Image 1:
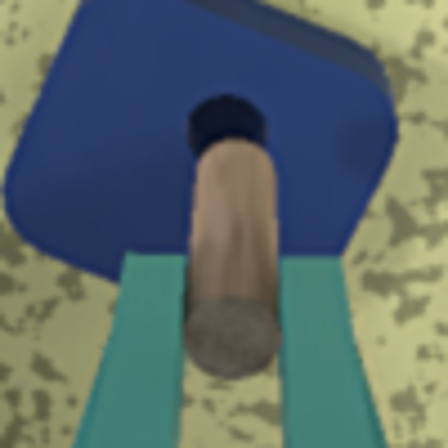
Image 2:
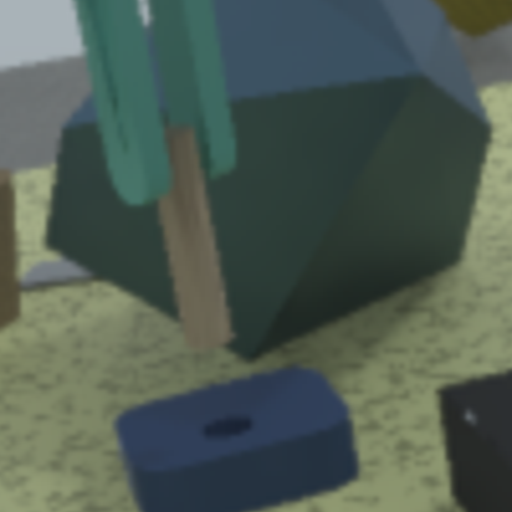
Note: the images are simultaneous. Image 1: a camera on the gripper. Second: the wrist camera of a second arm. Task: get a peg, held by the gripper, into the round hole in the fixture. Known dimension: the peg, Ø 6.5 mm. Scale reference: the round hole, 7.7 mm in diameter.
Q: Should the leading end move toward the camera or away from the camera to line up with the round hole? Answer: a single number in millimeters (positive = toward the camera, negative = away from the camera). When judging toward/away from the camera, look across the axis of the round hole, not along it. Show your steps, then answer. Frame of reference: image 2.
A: Image 2: leading end at (209, 340), round hole at (227, 427)
Image 1: leading end at (235, 176), round hole at (226, 132)
Let g be the gap along the axis, d the offset away from image 2's camera, and s the offset to the right in image 2
s ≈ -0.2 mm
In image 2 it looks 12.5 mm out along the axis: 0.93 g + 0.36 d = 12.5
In image 1 it looks 3.6 mm out along the axis: 0.39 g + 0.83 d - 0.4 s = 3.6
Solving: g = 14.4 mm, d = -2.5 mm
Final answer: -2.5
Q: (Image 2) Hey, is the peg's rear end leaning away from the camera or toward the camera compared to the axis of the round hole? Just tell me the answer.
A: Toward
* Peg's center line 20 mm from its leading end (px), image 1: (233, 273)
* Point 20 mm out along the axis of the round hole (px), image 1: (217, 225)
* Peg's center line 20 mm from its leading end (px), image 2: (183, 205)
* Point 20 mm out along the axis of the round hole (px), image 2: (201, 296)
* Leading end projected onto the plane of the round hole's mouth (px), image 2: (227, 433)
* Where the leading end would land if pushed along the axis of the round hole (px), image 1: (240, 114)
